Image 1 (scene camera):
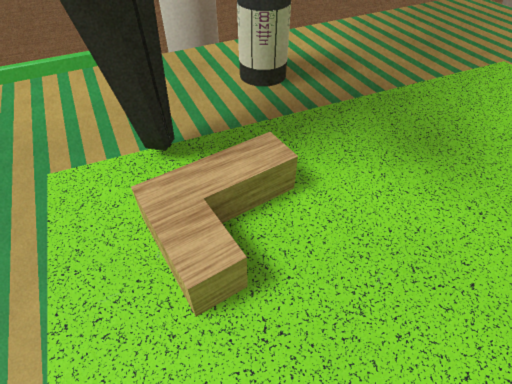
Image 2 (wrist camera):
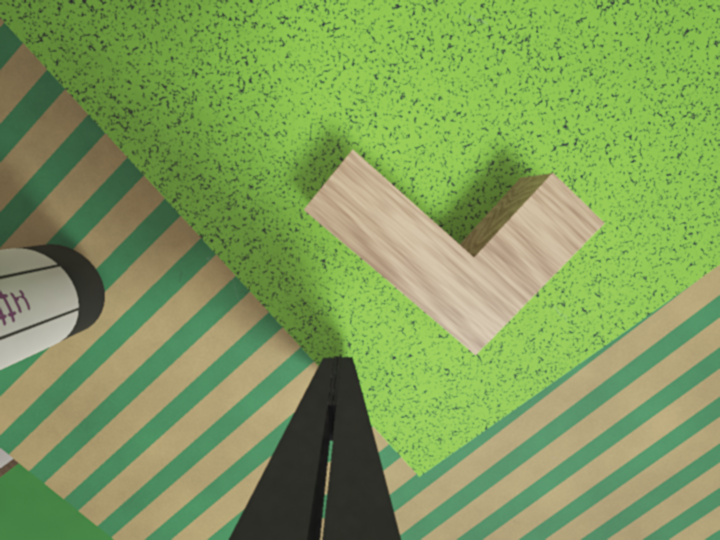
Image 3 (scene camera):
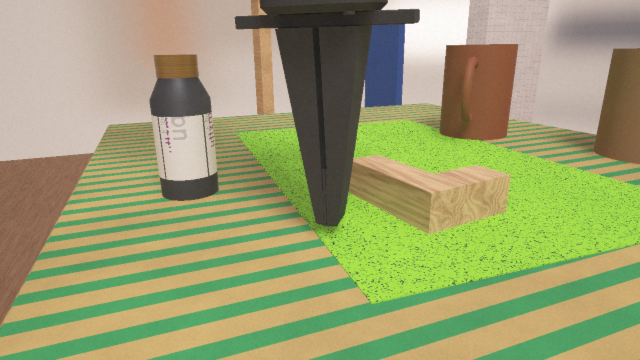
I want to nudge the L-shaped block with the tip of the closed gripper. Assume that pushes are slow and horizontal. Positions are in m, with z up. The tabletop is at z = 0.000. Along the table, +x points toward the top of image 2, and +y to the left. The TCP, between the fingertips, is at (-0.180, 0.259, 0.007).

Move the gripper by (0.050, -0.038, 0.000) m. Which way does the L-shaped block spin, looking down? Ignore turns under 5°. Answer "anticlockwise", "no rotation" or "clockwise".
no rotation
